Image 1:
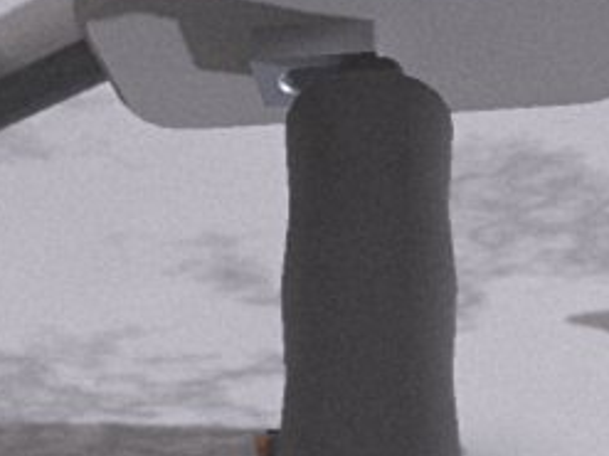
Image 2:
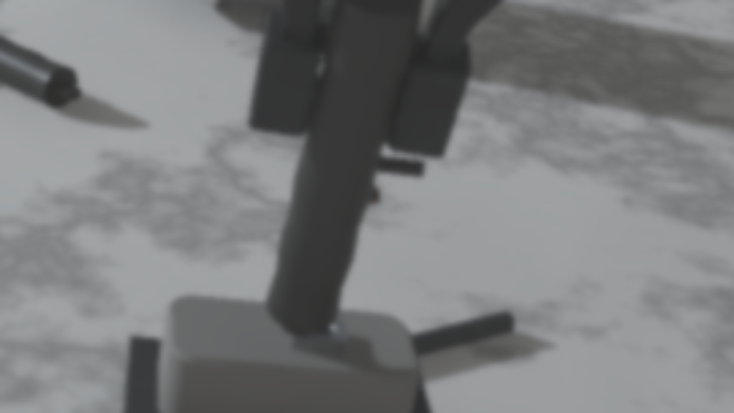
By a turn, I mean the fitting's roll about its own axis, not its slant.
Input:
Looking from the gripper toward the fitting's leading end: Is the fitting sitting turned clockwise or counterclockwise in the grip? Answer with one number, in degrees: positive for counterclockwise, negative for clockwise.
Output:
2.9
